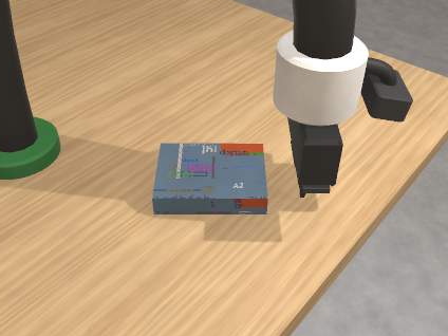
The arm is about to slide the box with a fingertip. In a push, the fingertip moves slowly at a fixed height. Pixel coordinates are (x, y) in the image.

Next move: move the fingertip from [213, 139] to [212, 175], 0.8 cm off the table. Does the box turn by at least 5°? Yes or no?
No
